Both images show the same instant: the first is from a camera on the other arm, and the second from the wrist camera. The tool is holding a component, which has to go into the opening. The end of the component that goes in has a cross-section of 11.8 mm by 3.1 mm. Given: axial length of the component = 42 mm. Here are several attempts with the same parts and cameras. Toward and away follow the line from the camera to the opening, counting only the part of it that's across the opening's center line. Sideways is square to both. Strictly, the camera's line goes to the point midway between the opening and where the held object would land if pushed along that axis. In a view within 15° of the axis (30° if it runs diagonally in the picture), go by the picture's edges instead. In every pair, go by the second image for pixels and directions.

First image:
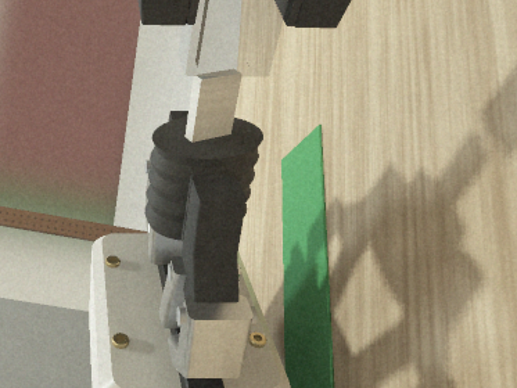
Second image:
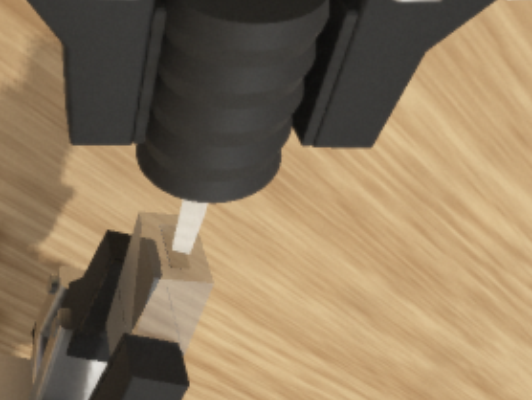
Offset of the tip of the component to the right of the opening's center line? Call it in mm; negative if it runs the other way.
1.5
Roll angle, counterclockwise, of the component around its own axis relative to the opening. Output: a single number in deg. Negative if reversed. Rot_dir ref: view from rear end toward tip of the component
-23
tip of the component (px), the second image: (188, 233)
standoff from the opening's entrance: 2.9 mm

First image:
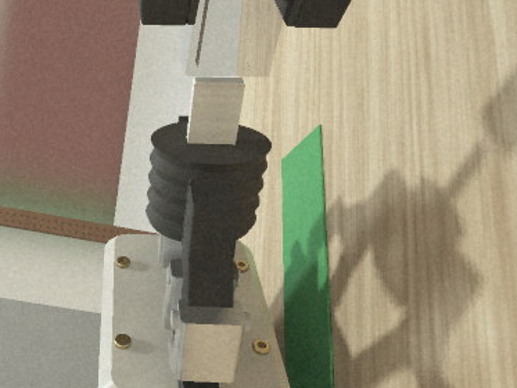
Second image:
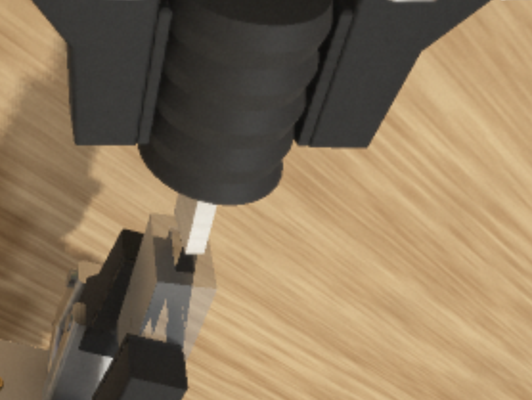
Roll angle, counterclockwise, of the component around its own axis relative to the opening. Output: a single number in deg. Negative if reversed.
5
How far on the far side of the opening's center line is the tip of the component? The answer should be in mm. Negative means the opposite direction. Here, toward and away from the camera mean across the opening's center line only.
-0.1
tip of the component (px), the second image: (188, 233)
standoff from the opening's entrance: 3.6 mm

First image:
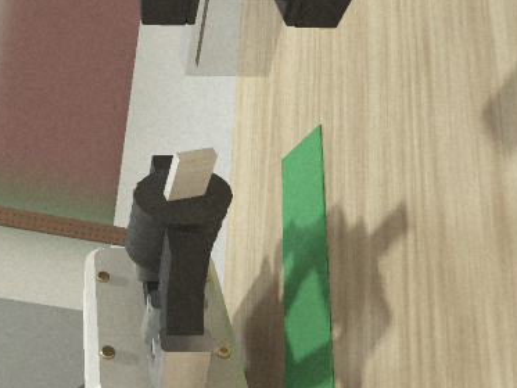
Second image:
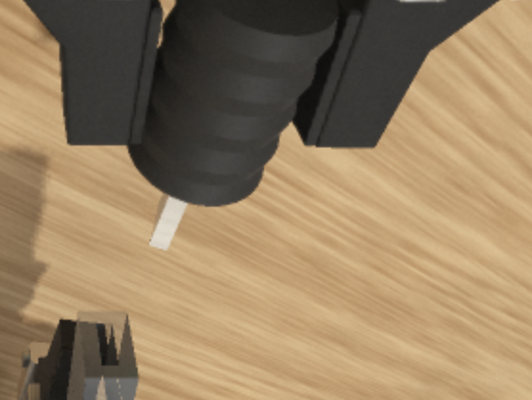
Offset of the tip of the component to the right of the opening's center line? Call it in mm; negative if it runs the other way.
5.9
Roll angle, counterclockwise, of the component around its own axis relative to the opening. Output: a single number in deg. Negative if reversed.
-16
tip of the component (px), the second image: (161, 228)
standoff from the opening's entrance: 29.1 mm

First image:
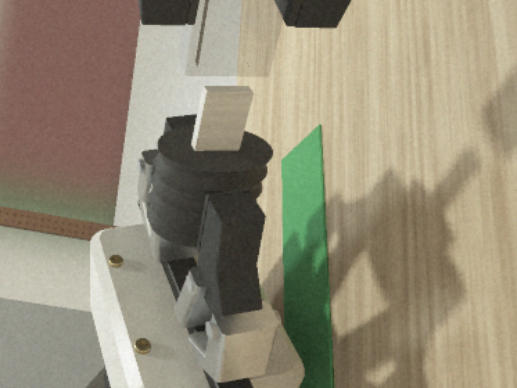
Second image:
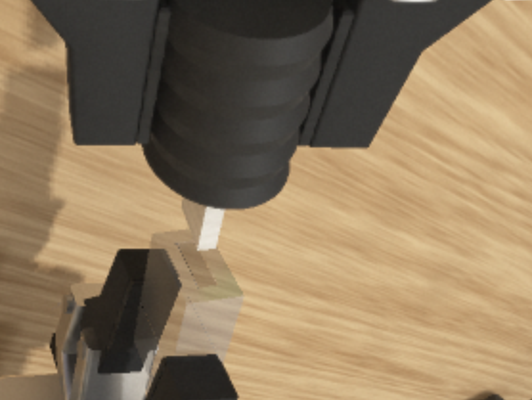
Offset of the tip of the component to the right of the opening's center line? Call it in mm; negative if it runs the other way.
-1.2
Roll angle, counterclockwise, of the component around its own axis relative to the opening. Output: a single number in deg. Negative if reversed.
-6
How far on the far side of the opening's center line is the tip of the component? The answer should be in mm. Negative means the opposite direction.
2.3
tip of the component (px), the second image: (197, 227)
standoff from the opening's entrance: 6.0 mm

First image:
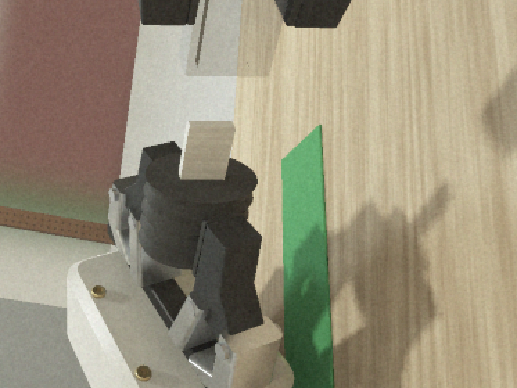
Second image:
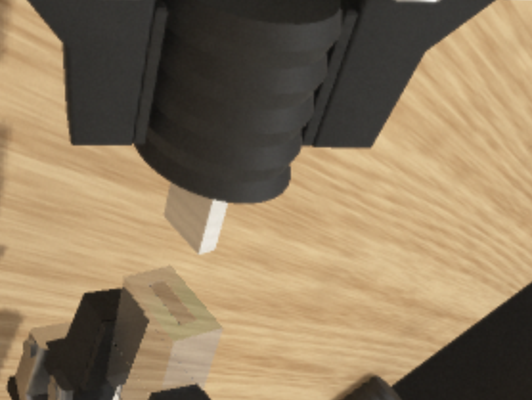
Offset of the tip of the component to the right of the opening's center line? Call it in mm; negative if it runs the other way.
-0.1
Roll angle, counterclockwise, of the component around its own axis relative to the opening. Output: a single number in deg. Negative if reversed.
0
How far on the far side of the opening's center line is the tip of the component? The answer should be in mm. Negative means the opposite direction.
0.1
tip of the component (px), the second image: (188, 233)
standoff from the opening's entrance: 15.8 mm
